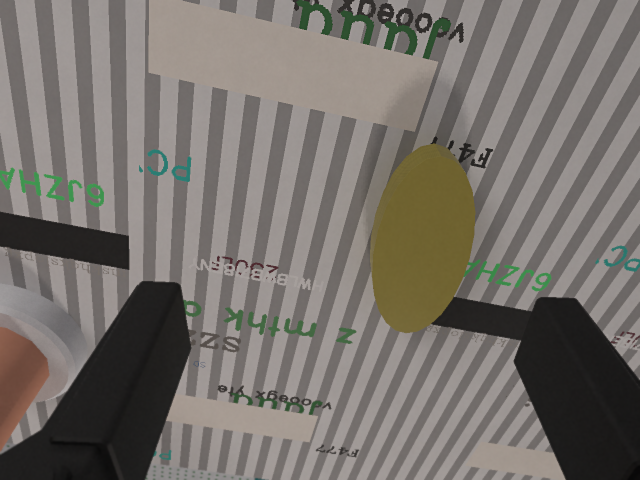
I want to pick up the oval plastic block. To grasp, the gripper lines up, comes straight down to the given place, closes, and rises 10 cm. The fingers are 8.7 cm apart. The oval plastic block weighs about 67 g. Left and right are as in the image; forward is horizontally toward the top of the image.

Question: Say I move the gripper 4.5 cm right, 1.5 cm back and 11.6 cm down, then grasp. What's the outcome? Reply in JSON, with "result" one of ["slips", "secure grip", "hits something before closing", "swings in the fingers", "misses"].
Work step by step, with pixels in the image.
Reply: Open fingertips: (346, 180) and (524, 188)
Their height above the table: 1.3 cm
Way in: clear.
The fingers overlap it by 0.4 cm from their tips.
Width at the pads: 4.2 cm
Once gripped, the pads press on it about 20° from head-on.
Weight: about 67 g
Center of mass: (418, 247), 3.8 cm horizontally from the middle of where it's gripped
The pads can hold that.
Answer: {"result": "secure grip"}
